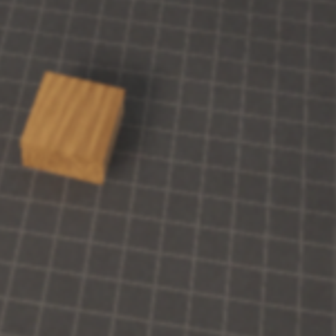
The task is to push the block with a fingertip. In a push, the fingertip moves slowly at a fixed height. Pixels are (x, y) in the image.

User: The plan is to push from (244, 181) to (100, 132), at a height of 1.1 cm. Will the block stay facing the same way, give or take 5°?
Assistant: Yes.

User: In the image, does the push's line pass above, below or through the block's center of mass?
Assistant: Through it

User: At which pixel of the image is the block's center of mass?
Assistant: (73, 127)

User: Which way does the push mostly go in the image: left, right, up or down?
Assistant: left
